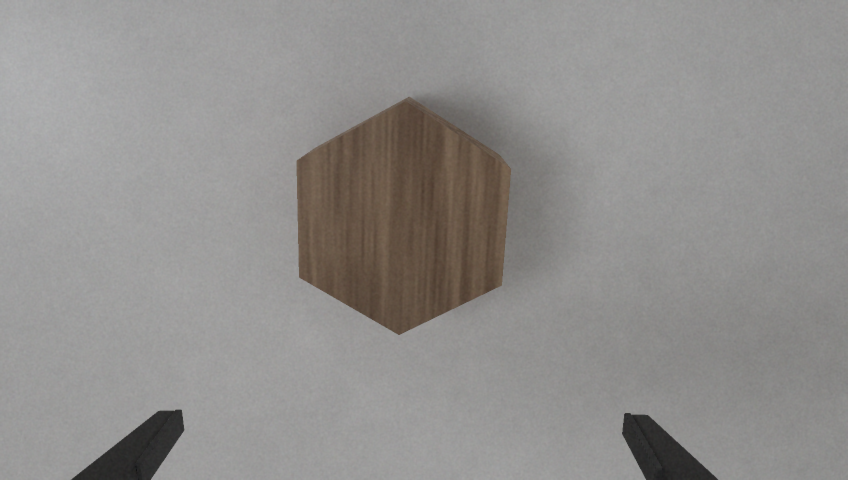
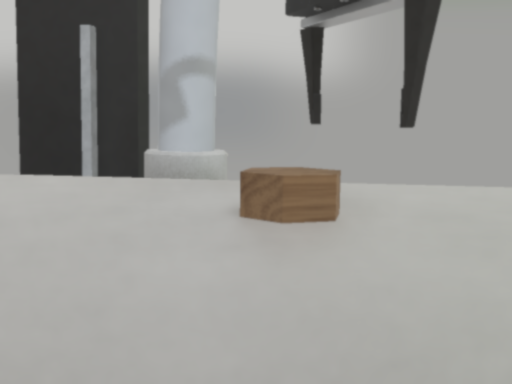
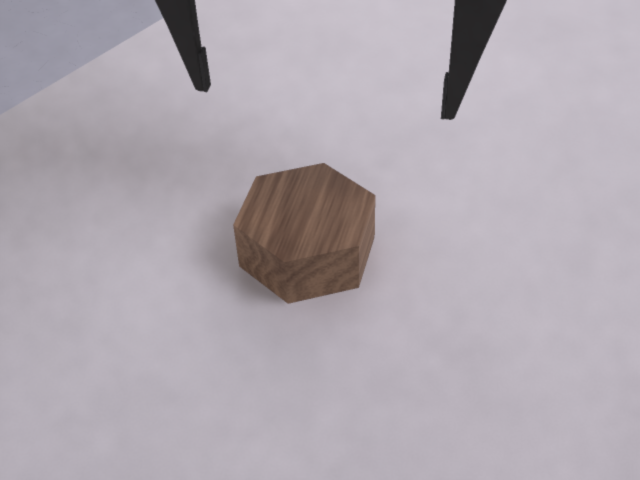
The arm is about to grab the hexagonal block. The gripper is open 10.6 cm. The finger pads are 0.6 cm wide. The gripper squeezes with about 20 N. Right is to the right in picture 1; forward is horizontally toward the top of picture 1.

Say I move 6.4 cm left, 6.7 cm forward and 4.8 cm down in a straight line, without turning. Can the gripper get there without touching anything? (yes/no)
no
